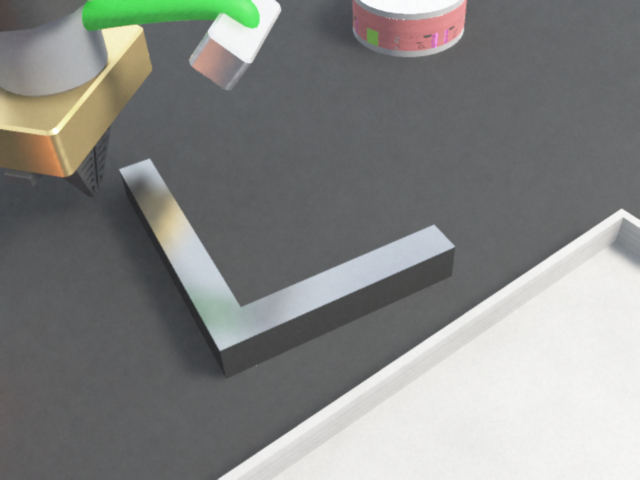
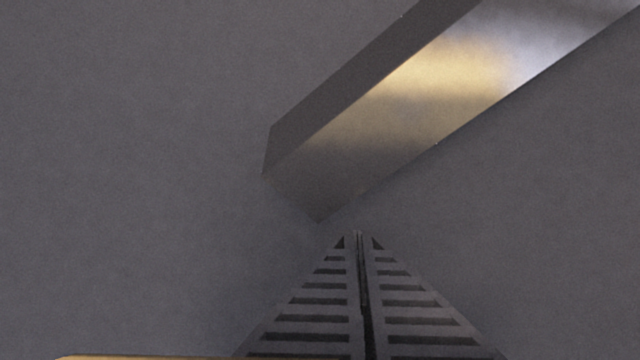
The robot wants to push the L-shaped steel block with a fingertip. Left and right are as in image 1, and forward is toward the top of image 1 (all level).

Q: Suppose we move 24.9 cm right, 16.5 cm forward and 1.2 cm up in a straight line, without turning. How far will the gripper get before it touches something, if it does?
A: About 1.5 cm
